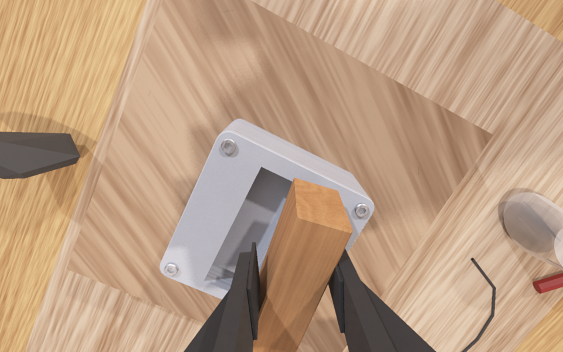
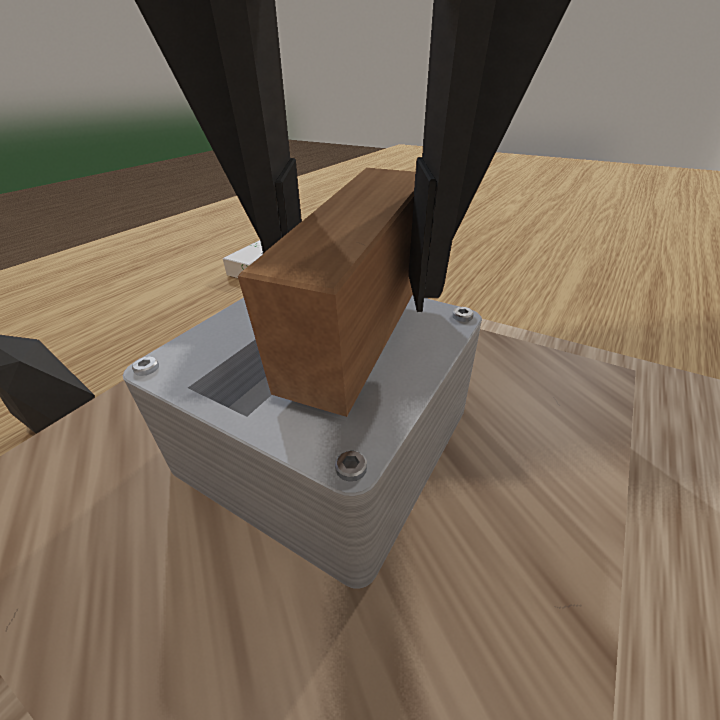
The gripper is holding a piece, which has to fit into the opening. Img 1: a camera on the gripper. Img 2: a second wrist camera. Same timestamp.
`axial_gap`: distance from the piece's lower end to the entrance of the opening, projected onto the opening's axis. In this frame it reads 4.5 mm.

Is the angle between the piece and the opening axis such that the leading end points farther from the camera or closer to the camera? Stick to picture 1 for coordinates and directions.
Closer
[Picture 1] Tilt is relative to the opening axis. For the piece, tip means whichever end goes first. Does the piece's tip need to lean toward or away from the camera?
It needs to lean away from the camera.
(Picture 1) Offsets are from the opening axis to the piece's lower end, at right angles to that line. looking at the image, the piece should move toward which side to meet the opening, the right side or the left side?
the left side
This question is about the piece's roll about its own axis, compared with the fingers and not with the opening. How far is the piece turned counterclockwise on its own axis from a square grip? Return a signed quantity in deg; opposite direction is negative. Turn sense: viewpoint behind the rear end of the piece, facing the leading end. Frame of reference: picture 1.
-22
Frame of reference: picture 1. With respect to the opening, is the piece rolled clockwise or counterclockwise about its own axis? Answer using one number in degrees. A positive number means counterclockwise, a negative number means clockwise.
9
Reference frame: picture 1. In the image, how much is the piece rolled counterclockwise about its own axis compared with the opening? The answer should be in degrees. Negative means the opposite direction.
9
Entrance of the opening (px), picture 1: [251, 236]
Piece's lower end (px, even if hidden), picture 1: [291, 244]
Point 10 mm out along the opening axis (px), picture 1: [249, 247]
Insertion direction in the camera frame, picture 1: [-0.01, -0.29, 0.96]
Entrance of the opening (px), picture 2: [297, 336]
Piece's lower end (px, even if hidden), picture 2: [359, 327]
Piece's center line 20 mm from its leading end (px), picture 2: [356, 257]
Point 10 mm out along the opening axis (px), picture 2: [293, 304]
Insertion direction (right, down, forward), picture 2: [0.02, 0.79, 0.61]
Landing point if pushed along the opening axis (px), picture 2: [360, 341]
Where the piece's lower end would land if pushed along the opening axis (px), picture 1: [291, 239]
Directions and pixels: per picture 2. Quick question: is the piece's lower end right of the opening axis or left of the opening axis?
Right
